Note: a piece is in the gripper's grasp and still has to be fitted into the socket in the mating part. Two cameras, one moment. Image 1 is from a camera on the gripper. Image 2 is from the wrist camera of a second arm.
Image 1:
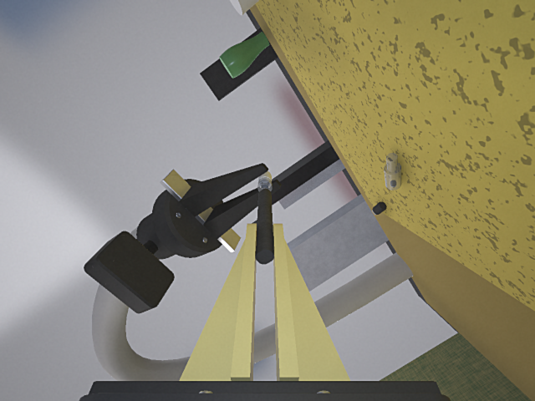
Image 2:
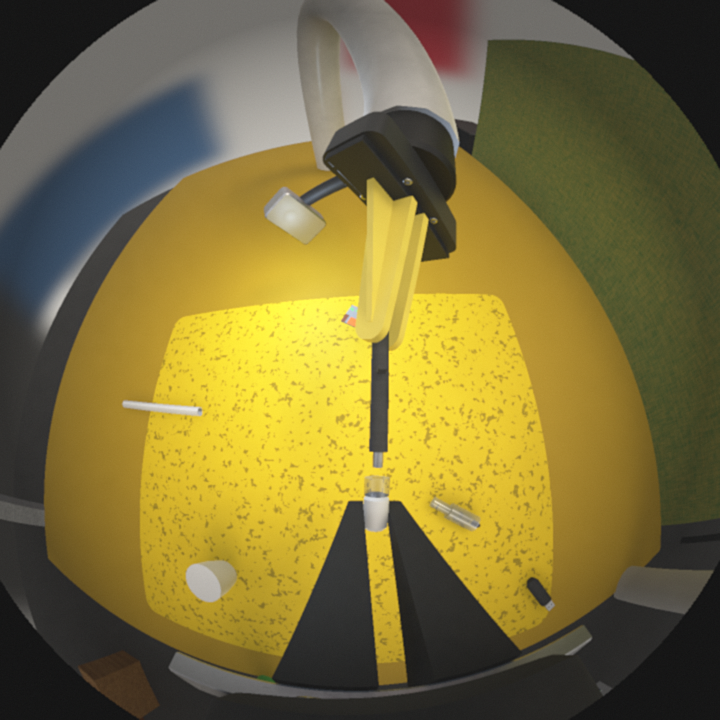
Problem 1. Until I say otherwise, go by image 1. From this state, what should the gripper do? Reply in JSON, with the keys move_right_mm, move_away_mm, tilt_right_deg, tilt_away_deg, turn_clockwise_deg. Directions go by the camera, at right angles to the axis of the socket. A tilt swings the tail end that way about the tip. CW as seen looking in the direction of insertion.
{"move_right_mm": 0.0, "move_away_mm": 0.0, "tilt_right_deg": 0, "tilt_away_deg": 0, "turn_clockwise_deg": 0}
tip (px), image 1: (264,190)
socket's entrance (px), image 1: (264,187)
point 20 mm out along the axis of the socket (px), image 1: (264,199)
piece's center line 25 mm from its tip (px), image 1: (264,206)
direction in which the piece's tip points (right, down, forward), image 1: [0.00, -0.45, 0.89]
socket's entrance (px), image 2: (377,477)
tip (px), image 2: (377,467)
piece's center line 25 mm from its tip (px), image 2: (379,409)
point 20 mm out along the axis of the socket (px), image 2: (378,432)
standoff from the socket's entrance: 4.6 mm
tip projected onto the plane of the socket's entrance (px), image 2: (377,477)
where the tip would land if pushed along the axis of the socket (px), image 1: (264,187)
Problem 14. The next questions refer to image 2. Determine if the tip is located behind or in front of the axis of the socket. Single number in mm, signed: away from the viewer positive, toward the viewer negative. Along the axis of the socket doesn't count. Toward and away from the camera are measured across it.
0.0
